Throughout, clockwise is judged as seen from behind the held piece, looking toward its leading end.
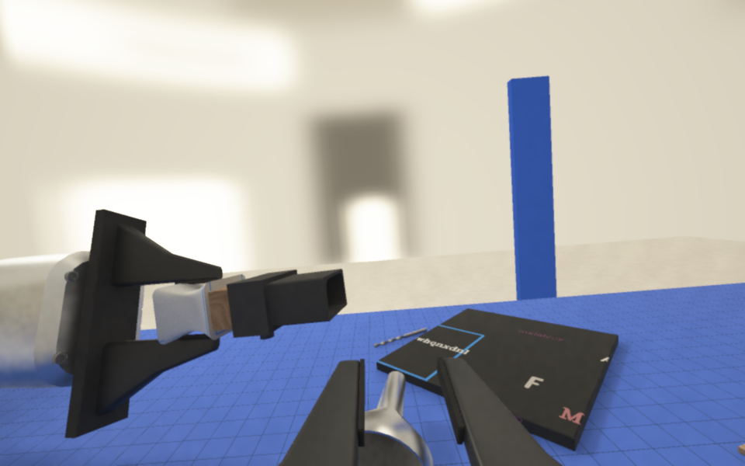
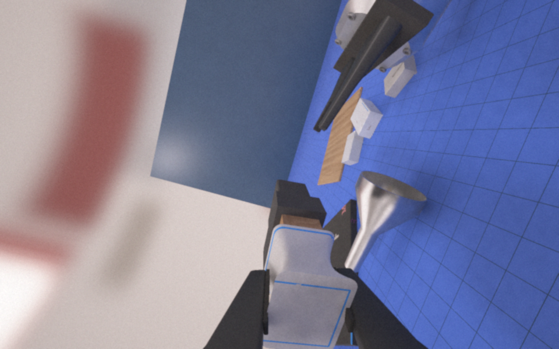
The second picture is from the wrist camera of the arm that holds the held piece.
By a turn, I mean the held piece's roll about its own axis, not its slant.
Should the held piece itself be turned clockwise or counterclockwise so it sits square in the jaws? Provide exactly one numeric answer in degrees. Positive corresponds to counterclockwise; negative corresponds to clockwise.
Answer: 12
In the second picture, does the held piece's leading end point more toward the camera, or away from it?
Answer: away
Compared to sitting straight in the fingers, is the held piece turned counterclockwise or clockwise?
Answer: clockwise
